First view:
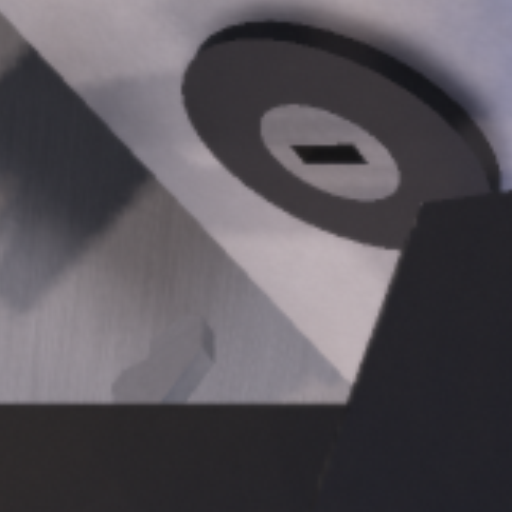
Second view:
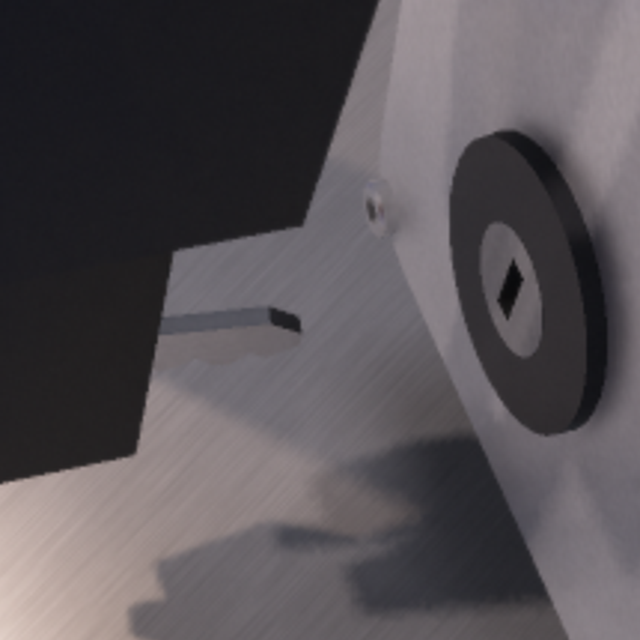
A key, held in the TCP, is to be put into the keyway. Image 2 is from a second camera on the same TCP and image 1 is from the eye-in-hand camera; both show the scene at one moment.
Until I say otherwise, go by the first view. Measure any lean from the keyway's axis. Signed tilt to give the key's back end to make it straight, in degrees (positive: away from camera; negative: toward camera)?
+10°
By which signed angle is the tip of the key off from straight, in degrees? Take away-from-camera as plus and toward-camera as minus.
+10°
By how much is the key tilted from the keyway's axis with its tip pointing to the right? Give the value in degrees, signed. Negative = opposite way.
5
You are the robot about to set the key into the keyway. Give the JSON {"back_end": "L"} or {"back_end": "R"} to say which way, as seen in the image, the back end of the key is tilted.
{"back_end": "L"}
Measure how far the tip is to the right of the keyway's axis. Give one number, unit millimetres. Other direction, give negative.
-2.0
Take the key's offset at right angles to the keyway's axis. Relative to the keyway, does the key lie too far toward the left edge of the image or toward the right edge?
It lies too far toward the left edge.
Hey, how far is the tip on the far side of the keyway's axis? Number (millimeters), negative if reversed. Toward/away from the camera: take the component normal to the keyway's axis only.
-1.5
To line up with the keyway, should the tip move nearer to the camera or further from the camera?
further
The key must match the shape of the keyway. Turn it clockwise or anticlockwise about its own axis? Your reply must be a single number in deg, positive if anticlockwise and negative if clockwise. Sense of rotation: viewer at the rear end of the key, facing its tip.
0
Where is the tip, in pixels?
(199, 324)
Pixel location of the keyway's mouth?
(328, 153)
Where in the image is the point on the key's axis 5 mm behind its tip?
(164, 370)
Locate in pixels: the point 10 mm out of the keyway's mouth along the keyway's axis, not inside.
(269, 254)
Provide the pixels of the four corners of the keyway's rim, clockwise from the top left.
(289, 145), (353, 143), (368, 163), (304, 163)
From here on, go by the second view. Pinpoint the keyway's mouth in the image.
(510, 290)
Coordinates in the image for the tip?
(299, 330)
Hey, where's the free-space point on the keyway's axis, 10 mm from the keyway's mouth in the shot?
(400, 324)
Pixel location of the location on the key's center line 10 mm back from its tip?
(189, 342)
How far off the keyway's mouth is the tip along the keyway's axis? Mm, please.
18.4 mm
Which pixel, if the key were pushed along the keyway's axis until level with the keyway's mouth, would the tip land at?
(499, 269)
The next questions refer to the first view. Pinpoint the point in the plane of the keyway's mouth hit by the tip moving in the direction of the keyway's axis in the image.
(311, 134)
